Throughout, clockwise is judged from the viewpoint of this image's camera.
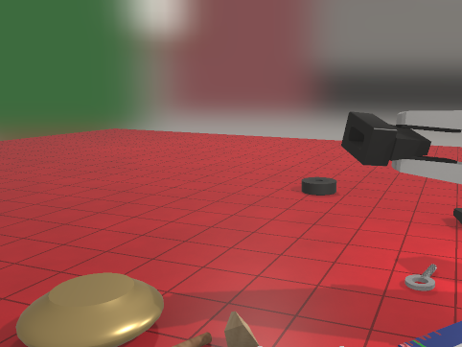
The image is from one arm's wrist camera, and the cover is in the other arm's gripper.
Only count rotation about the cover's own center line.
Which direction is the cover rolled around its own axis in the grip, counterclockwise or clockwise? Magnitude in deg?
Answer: Clockwise, 17.2°
